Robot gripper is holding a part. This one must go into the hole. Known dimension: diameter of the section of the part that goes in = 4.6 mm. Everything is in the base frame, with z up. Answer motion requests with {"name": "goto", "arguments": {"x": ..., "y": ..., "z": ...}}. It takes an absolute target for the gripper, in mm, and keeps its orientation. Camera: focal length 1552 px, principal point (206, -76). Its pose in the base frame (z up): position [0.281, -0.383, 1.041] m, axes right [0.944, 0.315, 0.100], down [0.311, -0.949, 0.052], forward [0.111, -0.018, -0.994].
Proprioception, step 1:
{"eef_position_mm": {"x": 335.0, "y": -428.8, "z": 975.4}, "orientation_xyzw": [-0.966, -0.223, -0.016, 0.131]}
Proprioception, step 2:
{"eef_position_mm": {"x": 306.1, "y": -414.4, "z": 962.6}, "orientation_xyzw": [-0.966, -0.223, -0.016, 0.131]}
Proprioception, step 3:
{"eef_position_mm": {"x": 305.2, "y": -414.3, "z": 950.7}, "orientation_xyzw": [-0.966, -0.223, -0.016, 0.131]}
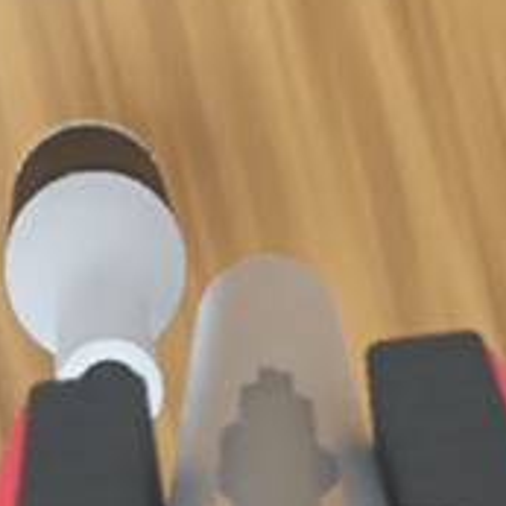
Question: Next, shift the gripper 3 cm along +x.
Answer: {"name": "goto", "arguments": {"x": 335.2, "y": -414.3, "z": 950.7}}

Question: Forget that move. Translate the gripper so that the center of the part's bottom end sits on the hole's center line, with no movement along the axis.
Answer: {"name": "goto", "arguments": {"x": 293.9, "y": -430.7, "z": 950.7}}

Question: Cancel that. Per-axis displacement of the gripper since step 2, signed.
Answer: {"x": -0.9, "y": 0.1, "z": -11.9}
